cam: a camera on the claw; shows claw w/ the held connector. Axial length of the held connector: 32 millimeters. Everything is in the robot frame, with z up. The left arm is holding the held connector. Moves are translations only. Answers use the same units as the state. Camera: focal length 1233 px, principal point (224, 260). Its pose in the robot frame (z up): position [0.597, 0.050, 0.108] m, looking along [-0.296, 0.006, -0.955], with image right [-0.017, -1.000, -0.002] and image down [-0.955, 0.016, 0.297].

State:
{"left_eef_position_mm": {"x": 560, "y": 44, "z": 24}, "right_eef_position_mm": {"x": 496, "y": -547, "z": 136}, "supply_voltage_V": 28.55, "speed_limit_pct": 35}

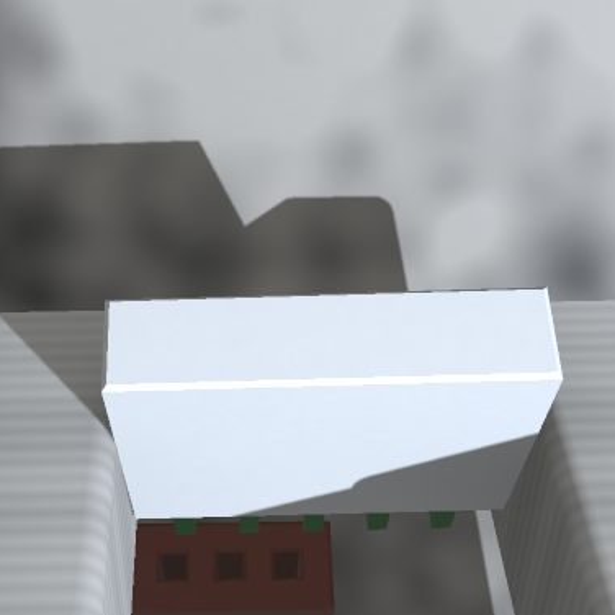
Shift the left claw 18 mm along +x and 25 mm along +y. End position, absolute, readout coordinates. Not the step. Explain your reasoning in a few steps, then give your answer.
Now at {"x": 560, "y": 44, "z": 24}
Move by {"x": 18, "y": 25, "z": 0}
x: 560 + 18 = 578
y: 44 + 25 = 69
z: 24 + 0 = 24
=> {"x": 578, "y": 69, "z": 24}
